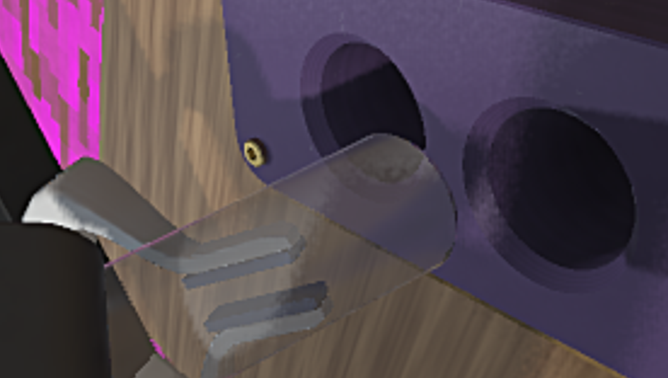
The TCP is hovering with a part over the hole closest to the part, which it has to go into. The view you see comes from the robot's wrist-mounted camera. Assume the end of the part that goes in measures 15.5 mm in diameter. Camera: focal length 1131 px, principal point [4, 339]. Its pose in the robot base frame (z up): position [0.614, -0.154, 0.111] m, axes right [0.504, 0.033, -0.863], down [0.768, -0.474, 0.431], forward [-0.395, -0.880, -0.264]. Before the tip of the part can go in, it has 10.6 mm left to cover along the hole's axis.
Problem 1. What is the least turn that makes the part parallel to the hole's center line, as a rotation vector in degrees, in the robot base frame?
[0, 0, 0]
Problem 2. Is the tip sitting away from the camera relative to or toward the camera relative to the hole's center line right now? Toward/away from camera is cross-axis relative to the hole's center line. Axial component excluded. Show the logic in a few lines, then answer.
Tip at [407, 199], hole at [543, 197]
Gap along the axis ≈ 10.6 mm
Pushed straight in, it lands at [482, 160]
Its miss has a component of 34.4 px away from the camera
Scale that way ≈ 6.75 px/mm
Offset = 34.4 / 6.75 = 5.1 mm
Answer: Away
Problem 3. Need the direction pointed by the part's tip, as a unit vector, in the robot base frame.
[0.00, 0.00, -1.00]
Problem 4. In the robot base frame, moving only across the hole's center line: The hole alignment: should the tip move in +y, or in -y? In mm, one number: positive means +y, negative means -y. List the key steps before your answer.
Move down in the image ≈ 6.5 mm, along [0.94, -0.33, 0.00]
Move away from the camera ≈ -5.1 mm, along [-0.33, -0.94, 0.00]
y: 6.5 × -0.33 + -5.1 × -0.94 = 2.6 mm
Answer: 2.6
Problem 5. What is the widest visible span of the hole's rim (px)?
177 px
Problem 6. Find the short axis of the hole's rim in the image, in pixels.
127 px
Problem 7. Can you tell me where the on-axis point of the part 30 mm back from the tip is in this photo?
[171, 320]
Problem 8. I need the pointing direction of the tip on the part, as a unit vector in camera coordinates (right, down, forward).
[0.87, -0.43, 0.26]
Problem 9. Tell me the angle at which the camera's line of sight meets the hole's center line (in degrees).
49 deg
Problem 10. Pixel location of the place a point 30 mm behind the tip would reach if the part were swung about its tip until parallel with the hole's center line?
[171, 321]
